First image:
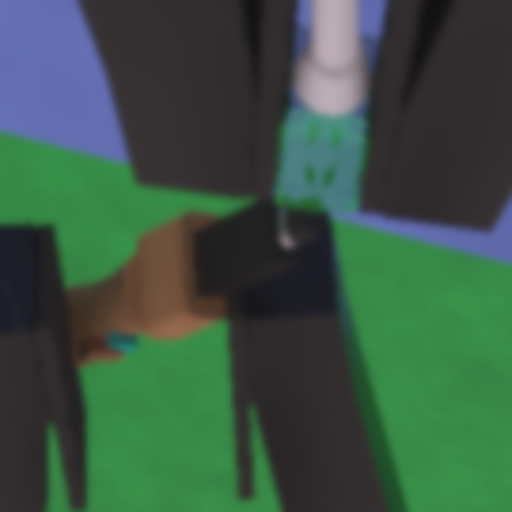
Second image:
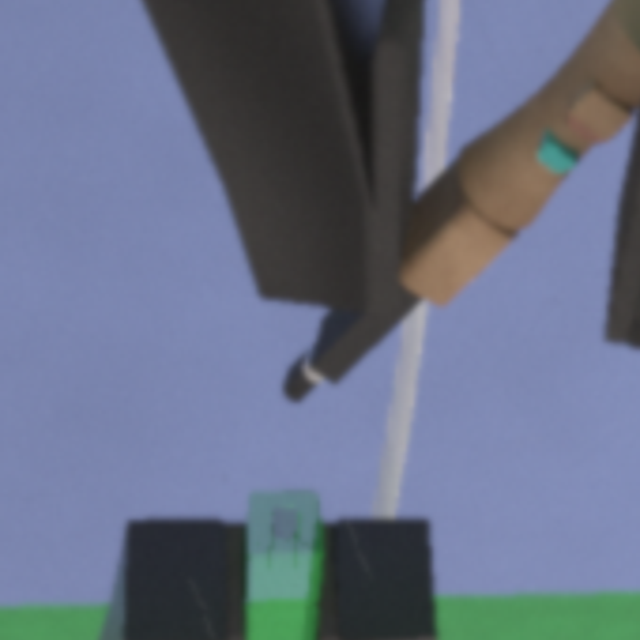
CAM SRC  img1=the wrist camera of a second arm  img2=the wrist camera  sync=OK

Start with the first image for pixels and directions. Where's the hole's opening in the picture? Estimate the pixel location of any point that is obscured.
(321, 163)

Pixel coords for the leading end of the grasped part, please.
(314, 214)

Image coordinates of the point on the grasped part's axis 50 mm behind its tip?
(75, 326)

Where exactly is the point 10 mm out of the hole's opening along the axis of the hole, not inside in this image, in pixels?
(317, 193)

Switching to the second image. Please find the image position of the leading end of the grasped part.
(293, 386)

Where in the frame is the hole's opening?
(285, 521)

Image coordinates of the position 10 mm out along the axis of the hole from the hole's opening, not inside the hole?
(290, 446)

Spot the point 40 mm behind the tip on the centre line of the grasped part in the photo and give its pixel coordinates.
(571, 112)

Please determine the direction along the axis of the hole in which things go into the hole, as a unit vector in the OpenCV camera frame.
[-0.16, 0.75, 0.64]

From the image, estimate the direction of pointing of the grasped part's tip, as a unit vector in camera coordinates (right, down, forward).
[-0.65, 0.56, 0.52]

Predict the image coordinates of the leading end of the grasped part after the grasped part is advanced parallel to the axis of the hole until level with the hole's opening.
(285, 522)

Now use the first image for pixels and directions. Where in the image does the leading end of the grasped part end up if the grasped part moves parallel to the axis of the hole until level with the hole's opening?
(321, 164)

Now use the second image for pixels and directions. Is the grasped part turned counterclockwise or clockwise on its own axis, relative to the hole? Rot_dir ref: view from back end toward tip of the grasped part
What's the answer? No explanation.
clockwise

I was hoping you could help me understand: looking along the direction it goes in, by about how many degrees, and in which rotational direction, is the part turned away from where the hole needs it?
11° clockwise

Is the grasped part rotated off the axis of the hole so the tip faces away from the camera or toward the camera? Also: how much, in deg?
away, 5 degrees

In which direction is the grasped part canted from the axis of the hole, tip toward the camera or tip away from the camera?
away

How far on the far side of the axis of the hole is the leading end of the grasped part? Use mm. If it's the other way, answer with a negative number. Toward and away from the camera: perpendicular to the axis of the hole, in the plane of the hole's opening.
0

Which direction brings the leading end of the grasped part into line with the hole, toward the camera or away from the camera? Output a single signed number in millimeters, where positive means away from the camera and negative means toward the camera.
0
